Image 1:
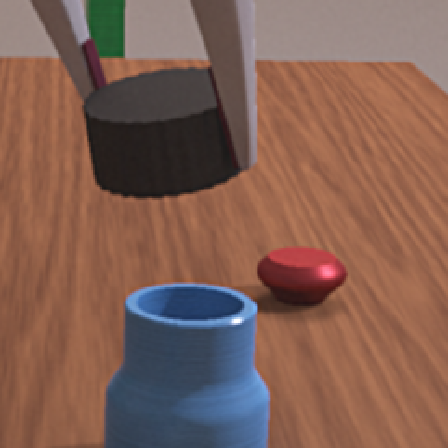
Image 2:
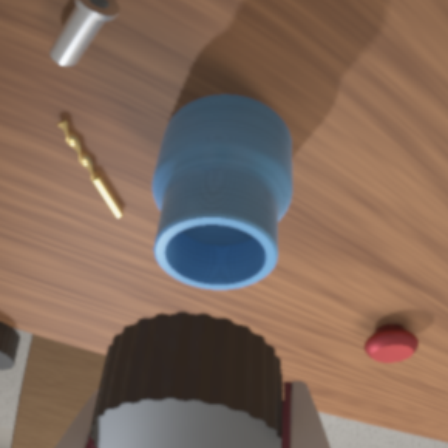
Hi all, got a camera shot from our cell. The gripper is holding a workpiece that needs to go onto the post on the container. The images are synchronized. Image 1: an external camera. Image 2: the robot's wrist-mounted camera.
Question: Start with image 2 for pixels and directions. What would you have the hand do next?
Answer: Tilt the workpiece's tail end 12° away from the camera, pivoting on its leading end. Shift the workpiece 3.7 mm right and 10.5 mm away from the camera. Then push it straight on.
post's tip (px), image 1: [190, 303]
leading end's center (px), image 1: [172, 167]
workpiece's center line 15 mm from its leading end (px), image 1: [165, 119]
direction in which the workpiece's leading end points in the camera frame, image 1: [0.14, 0.88, 0.46]
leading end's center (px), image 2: [193, 370]
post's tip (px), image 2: [215, 257]
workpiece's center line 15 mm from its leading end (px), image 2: [188, 420]
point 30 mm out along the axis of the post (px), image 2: [208, 337]
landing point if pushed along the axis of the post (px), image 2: [206, 236]
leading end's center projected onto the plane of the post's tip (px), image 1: [167, 311]
